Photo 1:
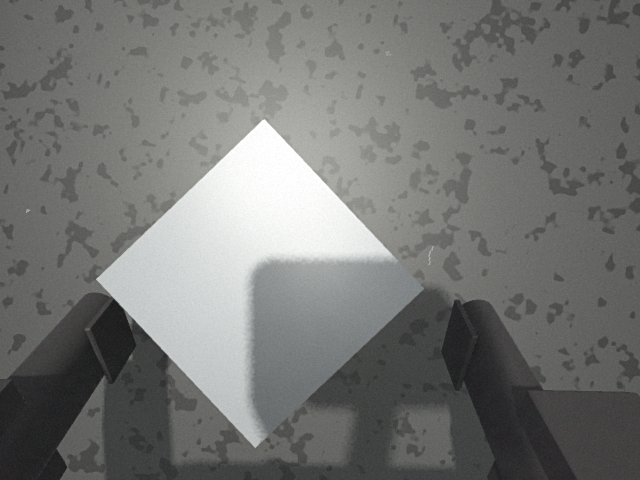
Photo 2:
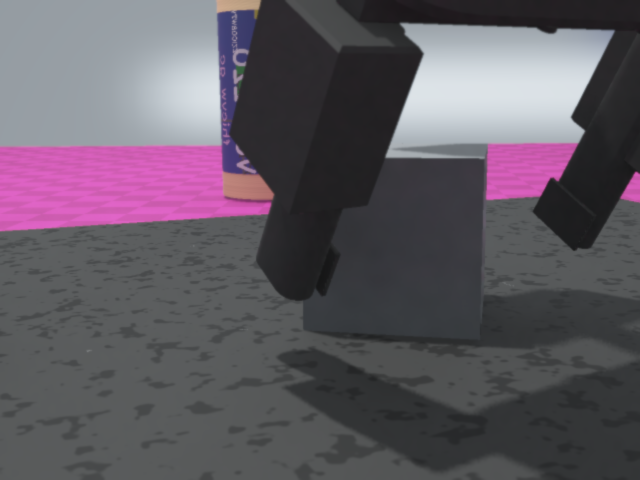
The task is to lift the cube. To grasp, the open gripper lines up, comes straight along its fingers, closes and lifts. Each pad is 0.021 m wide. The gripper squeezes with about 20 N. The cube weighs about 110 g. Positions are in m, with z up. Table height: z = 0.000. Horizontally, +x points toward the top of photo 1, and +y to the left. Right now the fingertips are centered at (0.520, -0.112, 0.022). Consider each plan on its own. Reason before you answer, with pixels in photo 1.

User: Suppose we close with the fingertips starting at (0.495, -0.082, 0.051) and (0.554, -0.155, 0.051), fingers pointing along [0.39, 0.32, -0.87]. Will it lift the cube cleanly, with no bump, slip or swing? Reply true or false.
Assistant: Open fingertips: (127, 475) and (473, 195)
Their height above the table: 0.051 m
Way in: clear.
The fingers overlap it by 0.004 m from their tips.
Width at the pads: 0.050 m
Once gripped, the pads press on it head-on.
Weight: about 110 g
Center of mass: (275, 272)
The pads can hold that.
Answer: true

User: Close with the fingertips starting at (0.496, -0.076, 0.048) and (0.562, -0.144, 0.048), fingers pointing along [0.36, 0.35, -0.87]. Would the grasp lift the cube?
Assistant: Open fingertips: (111, 459) and (417, 160)
Their height above the table: 0.048 m
Way in: clear.
The fingers overlap it by 0.008 m from their tips.
Width at the pads: 0.050 m
Once gripped, the pads press on it head-on.
Weight: about 110 g
Center of mass: (275, 272)
The pads can hold that.
Answer: Yes

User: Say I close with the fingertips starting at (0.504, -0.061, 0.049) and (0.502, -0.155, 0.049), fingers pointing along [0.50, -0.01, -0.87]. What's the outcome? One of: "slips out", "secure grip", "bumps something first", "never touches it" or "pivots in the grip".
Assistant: Open fingertips: (40, 428) and (471, 437)
Their height above the table: 0.049 m
Way in: clear.
The fingers overlap it by 0.002 m from their tips.
They meet a corner or a slope.
That's too steep for friction to hold.
Answer: slips out

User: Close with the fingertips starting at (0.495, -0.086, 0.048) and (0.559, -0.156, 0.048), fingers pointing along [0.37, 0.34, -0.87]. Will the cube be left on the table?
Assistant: Open fingertips: (156, 465) and (472, 176)
Their height above the table: 0.048 m
Way in: clear.
The fingers overlap it by 0.007 m from their tips.
Width at the pads: 0.050 m
Once gripped, the pads press on it head-on.
Weight: about 110 g
Center of mass: (275, 272)
The pads can hold that.
Answer: No

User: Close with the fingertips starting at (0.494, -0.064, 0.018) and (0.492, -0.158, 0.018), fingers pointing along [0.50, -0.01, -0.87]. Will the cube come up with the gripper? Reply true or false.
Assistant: Open fingertips: (129, 405) and (436, 412)
Their height above the table: 0.018 m
Way in: clear.
The fingers overlap it by 0.003 m from their tips.
They only catch its edge, so the first finger pushes it aside.
Answer: false

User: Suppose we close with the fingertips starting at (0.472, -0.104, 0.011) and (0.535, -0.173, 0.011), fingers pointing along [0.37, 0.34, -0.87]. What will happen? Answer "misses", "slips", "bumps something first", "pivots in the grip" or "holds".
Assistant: Open fingertips: (263, 464) and (478, 269)
Their height above the table: 0.011 m
Way in: clear.
Between the pads: nothing. They close 0.010 m to the side of it.
Answer: misses

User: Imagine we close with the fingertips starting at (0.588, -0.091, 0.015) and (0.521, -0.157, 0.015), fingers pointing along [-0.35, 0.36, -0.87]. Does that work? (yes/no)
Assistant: Open fingertips: (221, 100) and (433, 315)
Their height above the table: 0.015 m
Way in: clear.
The fingers overlap it by 0.020 m from their tips.
Width at the pads: 0.049 m
Once gripped, the pads press on it head-on.
Weight: about 110 g
Center of mass: (275, 272)
The pads can hold that.
Answer: yes

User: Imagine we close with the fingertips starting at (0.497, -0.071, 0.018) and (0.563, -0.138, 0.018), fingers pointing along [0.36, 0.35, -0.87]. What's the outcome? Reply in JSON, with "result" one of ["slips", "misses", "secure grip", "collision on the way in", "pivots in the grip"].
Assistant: Open fingertips: (152, 396) and (372, 181)
Their height above the table: 0.018 m
Way in: clear.
The fingers overlap it by 0.040 m from their tips.
Width at the pads: 0.049 m
Once gripped, the pads press on it head-on.
Weight: about 110 g
Center of mass: (275, 272)
The pads can hold that.
Answer: {"result": "secure grip"}
